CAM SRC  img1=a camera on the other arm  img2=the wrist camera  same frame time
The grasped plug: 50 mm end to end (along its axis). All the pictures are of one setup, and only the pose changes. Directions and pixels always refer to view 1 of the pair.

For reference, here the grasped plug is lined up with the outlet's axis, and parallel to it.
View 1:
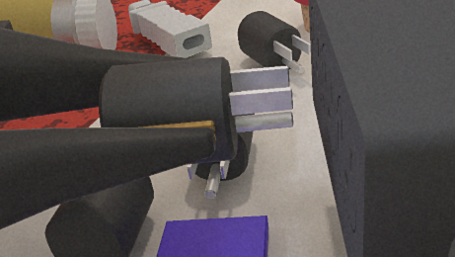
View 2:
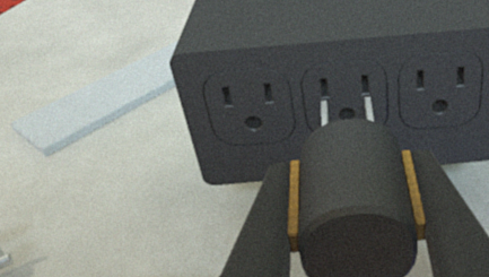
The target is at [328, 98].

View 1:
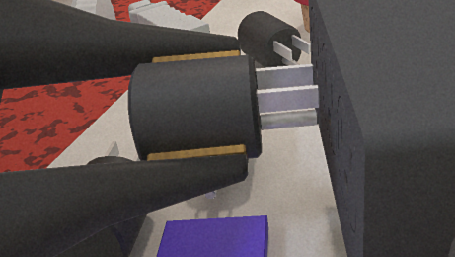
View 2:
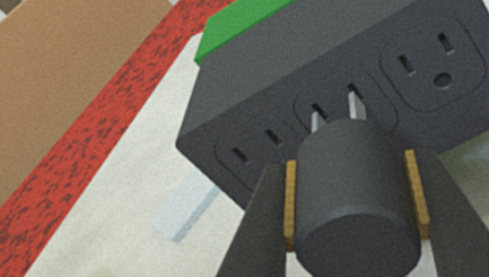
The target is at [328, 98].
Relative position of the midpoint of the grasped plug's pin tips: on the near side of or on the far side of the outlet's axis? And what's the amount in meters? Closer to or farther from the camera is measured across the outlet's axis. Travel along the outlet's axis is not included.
0.0001 m to the near side

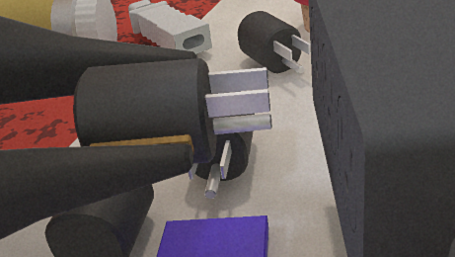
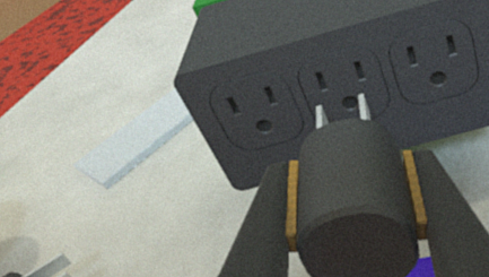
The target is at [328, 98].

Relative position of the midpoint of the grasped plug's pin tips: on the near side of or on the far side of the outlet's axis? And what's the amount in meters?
0.0000 m

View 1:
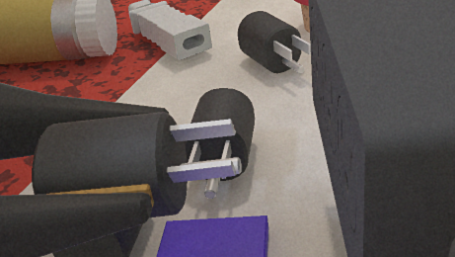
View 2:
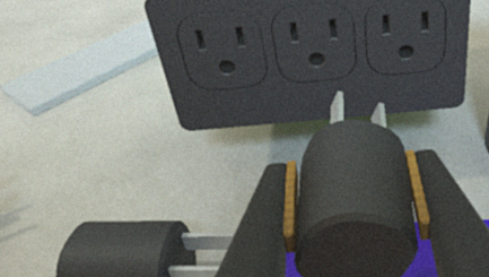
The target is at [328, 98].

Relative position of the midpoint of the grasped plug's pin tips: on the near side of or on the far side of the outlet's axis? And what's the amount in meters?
0.0023 m to the near side
